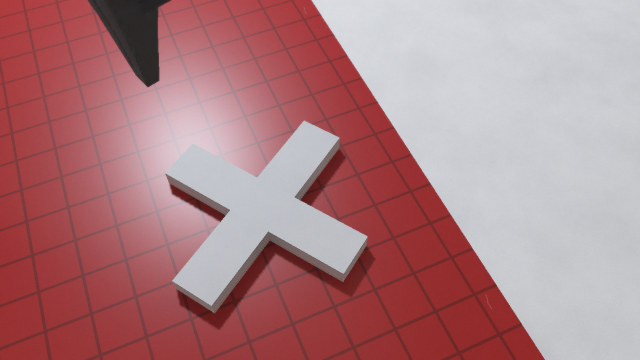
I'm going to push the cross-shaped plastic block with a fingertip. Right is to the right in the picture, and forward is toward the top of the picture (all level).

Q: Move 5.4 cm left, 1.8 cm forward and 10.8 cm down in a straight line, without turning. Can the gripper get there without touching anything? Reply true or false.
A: true
